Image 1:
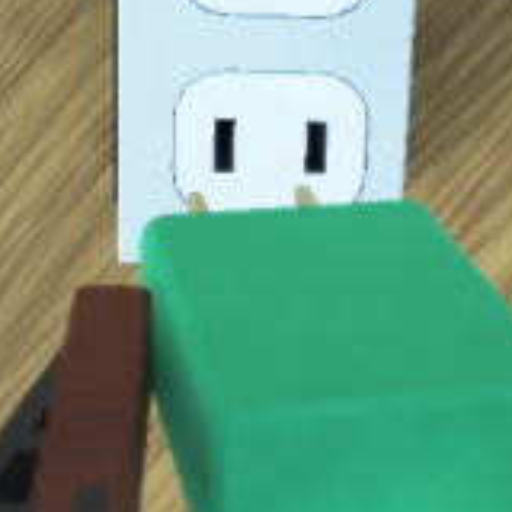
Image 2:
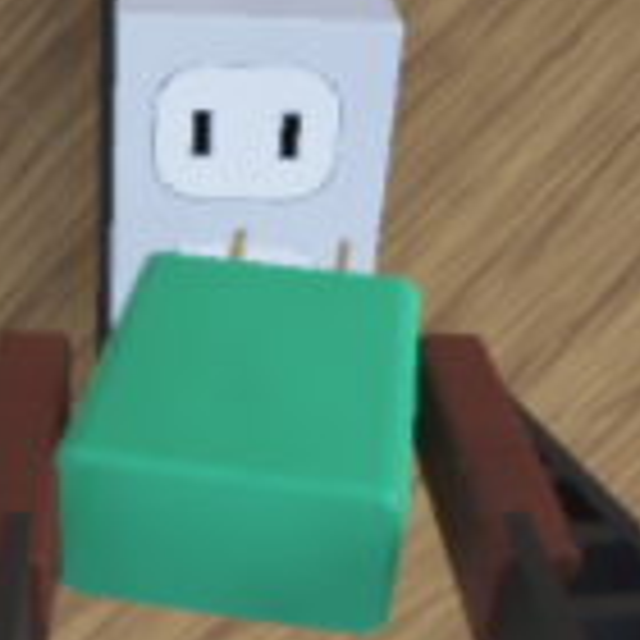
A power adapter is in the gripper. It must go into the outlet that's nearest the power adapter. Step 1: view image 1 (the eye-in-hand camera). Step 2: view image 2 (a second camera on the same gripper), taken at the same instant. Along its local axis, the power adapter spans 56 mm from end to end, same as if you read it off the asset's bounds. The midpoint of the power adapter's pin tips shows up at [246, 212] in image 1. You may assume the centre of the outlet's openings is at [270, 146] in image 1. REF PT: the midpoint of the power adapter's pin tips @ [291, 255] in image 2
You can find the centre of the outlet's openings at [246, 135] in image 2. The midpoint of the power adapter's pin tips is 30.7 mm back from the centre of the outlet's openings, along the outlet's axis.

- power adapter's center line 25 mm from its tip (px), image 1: [300, 310]
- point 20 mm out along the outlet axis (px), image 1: [275, 195]
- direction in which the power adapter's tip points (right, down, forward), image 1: [-0.20, -0.34, 0.92]
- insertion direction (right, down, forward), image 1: [0.00, -0.29, 0.96]
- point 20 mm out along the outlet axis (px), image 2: [256, 202]
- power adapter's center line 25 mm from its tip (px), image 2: [267, 362]
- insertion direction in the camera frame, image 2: [0.01, -0.47, 0.88]
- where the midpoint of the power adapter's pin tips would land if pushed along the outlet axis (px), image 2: [271, 145]
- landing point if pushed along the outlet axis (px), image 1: [243, 135]
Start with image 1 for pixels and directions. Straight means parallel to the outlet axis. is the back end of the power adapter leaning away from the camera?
yes
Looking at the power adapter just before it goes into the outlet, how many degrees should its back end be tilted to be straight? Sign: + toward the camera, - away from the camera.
+4°
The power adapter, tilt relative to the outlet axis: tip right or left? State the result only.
left
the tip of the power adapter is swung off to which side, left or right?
left
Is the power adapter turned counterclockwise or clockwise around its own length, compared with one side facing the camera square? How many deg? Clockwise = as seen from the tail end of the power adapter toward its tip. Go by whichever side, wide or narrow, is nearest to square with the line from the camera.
clockwise, 28°
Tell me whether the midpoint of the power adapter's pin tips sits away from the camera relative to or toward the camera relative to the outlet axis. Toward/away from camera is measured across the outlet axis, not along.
toward
